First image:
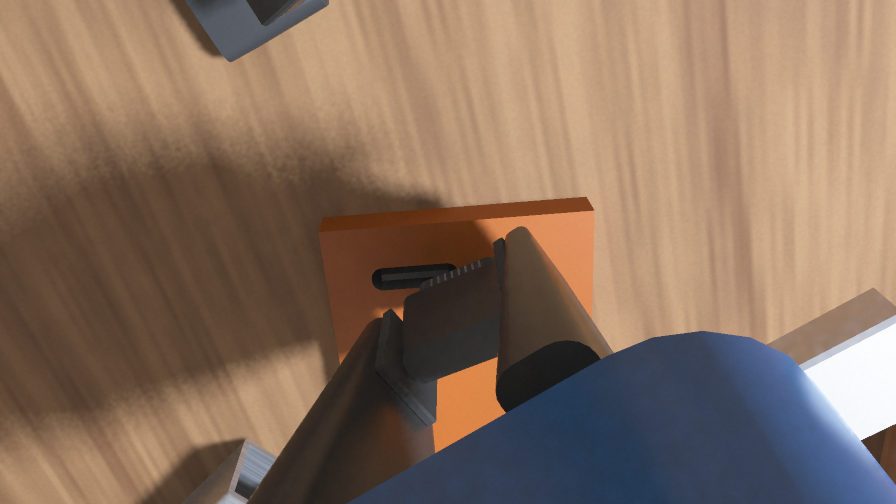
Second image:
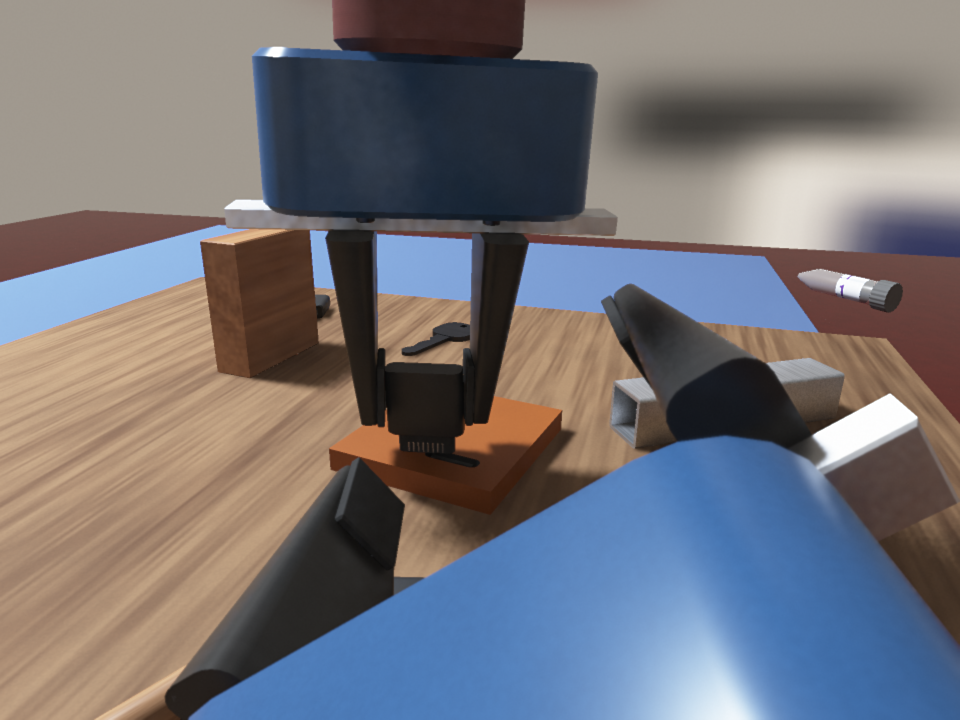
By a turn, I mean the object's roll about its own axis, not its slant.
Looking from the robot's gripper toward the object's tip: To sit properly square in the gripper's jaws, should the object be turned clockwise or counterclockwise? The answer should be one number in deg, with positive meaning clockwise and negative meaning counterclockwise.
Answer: -14
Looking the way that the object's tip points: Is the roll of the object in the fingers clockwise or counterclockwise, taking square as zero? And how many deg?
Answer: Clockwise, 14°
